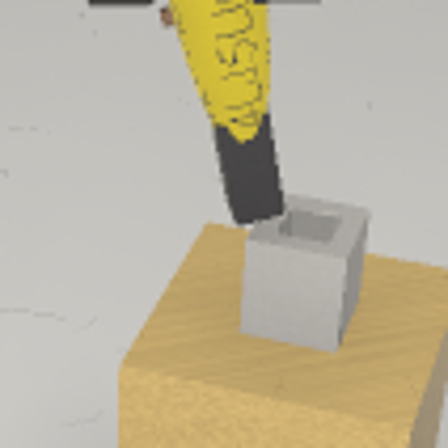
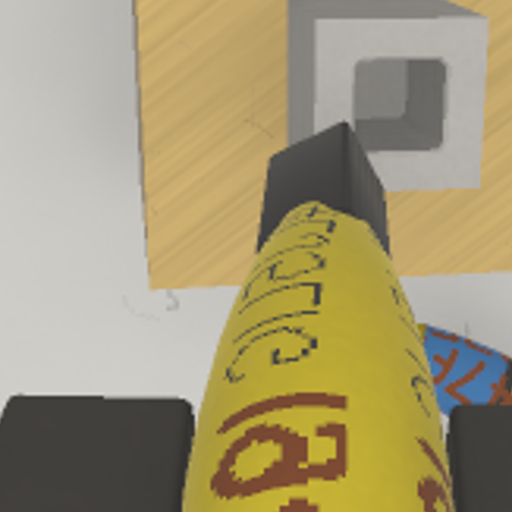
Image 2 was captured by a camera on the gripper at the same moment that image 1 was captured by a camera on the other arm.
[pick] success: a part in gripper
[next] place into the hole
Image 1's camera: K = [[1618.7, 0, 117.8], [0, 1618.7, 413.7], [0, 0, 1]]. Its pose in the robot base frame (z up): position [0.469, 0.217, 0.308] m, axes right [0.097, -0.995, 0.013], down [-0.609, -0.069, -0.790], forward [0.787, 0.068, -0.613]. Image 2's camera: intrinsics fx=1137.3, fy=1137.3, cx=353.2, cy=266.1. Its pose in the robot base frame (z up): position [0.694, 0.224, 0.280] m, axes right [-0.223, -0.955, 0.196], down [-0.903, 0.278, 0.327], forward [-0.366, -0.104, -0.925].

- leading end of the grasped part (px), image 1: (255, 207)
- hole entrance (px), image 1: (309, 223)
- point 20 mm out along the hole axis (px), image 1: (321, 96)
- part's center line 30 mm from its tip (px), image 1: (221, 17)
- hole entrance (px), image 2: (400, 106)
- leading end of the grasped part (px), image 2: (327, 174)
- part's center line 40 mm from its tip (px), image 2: (320, 487)
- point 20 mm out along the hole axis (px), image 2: (470, 165)
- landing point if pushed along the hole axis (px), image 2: (319, 163)
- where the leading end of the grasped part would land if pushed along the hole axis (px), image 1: (254, 230)
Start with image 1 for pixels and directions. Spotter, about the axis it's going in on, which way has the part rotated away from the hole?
Counterclockwise
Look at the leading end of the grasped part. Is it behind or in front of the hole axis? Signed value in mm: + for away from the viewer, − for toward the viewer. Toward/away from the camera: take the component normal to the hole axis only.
-3.0
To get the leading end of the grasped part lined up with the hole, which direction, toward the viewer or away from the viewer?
away
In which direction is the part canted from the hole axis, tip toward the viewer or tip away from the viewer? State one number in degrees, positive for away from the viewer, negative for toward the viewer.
6
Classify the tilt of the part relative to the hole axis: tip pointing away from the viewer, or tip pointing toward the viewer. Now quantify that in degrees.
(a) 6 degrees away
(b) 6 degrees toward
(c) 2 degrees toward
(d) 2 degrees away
a
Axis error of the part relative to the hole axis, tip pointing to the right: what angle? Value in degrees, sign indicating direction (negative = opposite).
12
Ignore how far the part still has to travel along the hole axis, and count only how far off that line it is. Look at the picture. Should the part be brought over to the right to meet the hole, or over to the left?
right
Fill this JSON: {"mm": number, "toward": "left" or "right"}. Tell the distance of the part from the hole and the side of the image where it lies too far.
{"mm": 7.7, "toward": "left"}
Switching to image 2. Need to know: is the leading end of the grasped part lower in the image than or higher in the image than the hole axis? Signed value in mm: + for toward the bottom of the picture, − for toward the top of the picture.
4.5
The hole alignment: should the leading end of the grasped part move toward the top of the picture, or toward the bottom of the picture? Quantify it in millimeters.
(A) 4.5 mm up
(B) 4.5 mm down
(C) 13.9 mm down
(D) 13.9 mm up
A
